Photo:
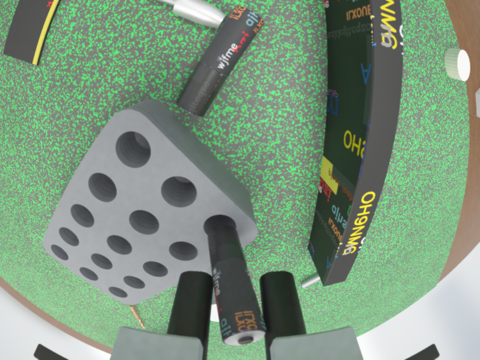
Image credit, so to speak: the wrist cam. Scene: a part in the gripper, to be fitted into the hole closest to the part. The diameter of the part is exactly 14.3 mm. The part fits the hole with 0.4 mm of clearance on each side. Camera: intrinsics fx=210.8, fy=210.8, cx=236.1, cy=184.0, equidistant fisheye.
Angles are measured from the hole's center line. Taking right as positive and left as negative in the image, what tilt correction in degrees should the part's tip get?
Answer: 6°
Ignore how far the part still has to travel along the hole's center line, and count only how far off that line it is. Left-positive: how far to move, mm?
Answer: 1 mm
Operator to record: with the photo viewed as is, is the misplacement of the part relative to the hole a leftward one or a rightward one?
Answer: Rightward
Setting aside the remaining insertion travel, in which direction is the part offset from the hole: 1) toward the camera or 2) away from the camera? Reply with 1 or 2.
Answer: 2
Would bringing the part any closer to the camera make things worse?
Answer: No
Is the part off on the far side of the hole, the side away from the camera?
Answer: Yes
